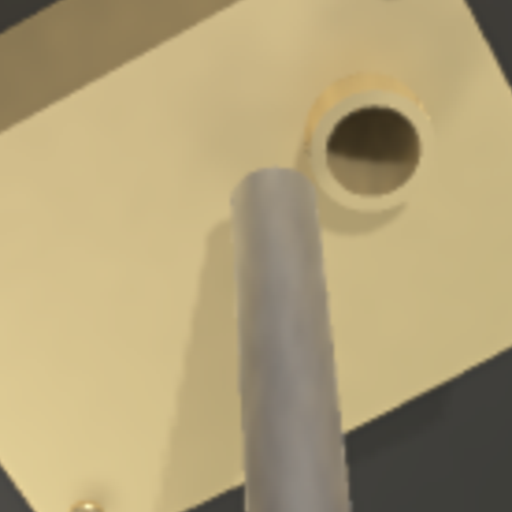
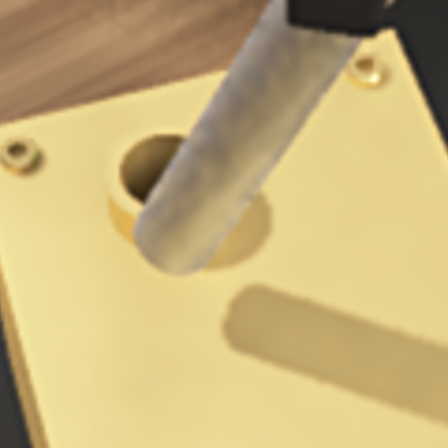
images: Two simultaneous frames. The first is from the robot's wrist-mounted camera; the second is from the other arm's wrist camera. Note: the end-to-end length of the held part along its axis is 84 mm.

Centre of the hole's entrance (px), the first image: (373, 151)
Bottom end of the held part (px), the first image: (273, 199)
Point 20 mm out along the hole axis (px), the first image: (398, 219)
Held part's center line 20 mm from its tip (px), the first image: (284, 333)
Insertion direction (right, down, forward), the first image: [0.00, -0.25, 0.97]
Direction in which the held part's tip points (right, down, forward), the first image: [0.00, -0.58, 0.82]
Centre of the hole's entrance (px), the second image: (165, 170)
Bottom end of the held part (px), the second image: (173, 238)
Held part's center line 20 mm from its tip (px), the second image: (232, 150)
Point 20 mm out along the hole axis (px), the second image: (156, 64)
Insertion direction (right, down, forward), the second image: [0.03, 0.64, 0.77]
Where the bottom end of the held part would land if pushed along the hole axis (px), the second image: (175, 256)
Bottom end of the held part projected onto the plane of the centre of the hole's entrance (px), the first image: (271, 186)
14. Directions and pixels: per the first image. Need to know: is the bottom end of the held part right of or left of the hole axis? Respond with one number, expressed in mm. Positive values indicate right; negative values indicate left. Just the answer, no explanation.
-12.2
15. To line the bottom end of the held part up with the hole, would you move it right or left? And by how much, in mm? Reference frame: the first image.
12.2 mm right
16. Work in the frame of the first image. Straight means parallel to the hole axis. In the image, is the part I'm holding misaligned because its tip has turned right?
Yes
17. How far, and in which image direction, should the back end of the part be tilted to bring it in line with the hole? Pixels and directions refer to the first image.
5° to the right
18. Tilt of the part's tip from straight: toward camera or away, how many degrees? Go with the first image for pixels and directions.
Toward, 20°
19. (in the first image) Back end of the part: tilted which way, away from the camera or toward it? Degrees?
Away from the camera, 20°
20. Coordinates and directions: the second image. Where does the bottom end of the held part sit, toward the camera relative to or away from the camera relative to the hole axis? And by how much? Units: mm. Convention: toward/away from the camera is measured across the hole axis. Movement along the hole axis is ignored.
12.2 mm toward
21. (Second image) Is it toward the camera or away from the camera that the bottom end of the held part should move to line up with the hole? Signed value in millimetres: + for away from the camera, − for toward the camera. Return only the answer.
12.2
